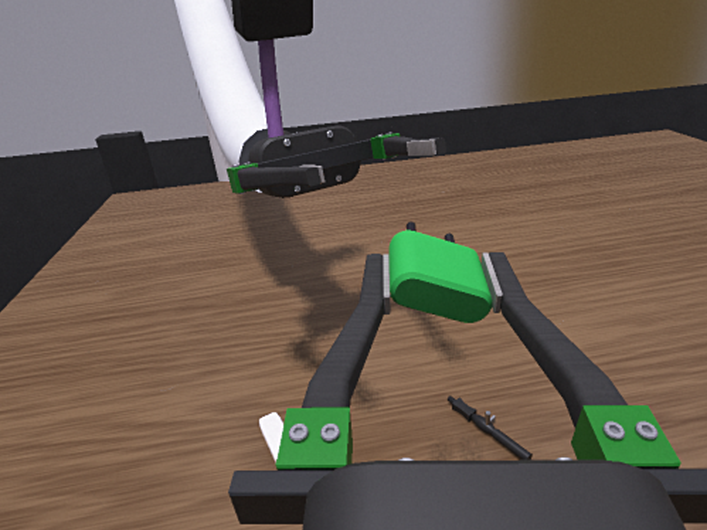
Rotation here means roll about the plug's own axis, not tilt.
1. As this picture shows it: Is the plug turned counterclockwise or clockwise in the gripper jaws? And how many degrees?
20° clockwise

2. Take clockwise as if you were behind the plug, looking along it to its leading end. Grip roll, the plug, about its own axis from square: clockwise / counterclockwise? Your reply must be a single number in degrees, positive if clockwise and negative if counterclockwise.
+20

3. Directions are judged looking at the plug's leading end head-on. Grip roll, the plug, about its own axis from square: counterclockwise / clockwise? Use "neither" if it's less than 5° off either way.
counterclockwise
